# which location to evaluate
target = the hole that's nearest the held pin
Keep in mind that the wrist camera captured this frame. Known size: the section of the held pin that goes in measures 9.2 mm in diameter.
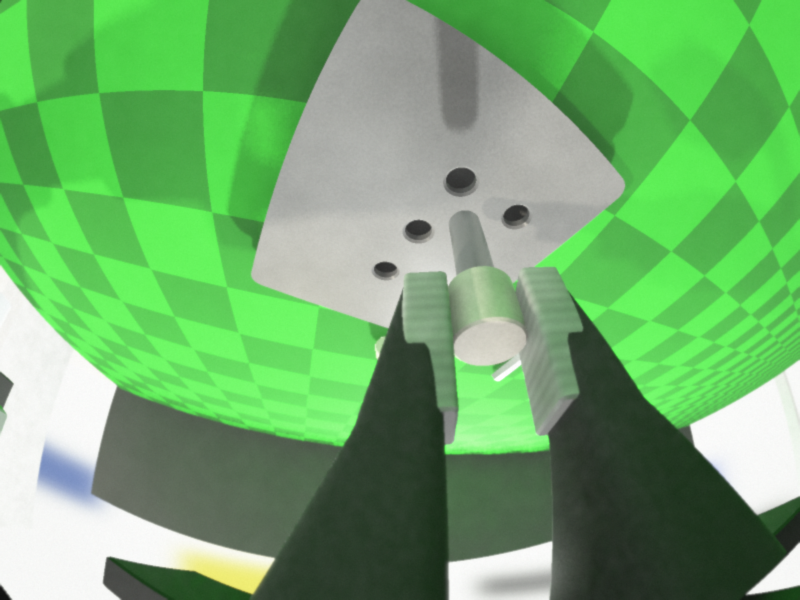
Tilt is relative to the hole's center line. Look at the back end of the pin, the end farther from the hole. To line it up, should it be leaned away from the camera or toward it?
Away

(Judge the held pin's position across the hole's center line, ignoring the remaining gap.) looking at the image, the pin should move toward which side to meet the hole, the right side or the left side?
the right side

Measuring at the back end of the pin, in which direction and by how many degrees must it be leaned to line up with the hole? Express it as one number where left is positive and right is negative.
+2.0°

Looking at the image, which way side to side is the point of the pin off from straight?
Left

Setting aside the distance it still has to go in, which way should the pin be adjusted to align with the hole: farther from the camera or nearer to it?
Nearer

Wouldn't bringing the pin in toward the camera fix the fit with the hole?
Yes
